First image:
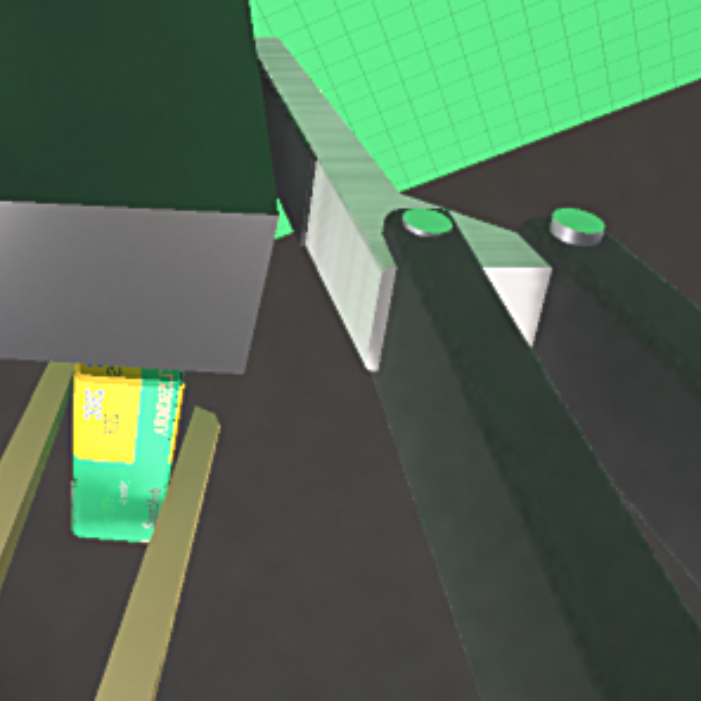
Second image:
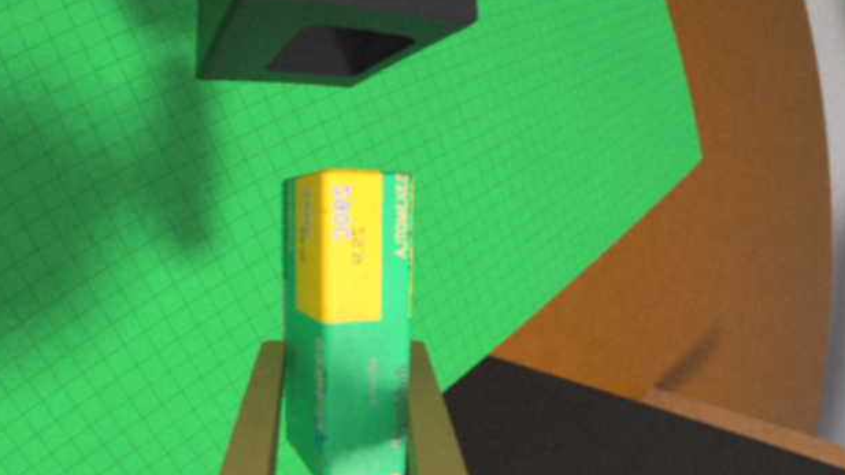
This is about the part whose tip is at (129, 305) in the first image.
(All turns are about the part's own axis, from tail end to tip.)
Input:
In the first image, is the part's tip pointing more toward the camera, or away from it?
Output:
Toward
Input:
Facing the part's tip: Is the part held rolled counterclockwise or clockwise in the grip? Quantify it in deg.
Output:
Counterclockwise, 21 deg
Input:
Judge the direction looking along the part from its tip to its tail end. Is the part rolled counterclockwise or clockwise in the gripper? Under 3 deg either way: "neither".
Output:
Counterclockwise
